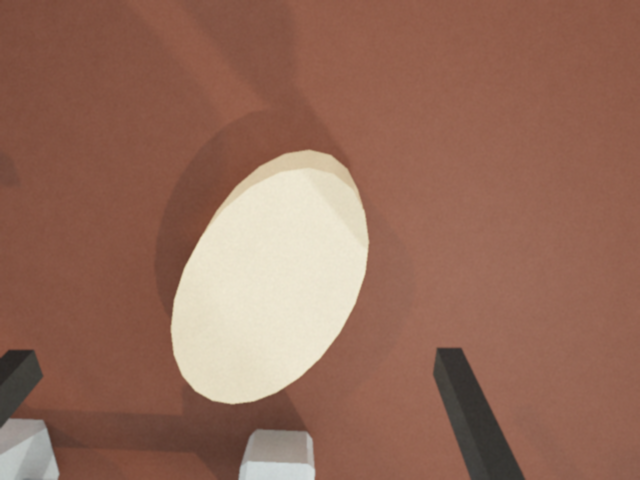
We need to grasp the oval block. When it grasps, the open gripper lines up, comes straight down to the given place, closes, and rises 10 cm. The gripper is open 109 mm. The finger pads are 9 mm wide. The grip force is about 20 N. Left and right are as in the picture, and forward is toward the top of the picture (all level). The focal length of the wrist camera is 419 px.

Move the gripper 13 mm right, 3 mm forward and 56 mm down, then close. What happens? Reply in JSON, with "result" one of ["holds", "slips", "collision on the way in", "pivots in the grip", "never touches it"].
{"result": "holds"}

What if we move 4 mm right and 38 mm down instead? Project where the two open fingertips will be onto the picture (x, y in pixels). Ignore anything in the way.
[114, 289] and [418, 288]

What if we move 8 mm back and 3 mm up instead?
[42, 390] and [433, 388]

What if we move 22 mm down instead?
[80, 314] and [416, 313]
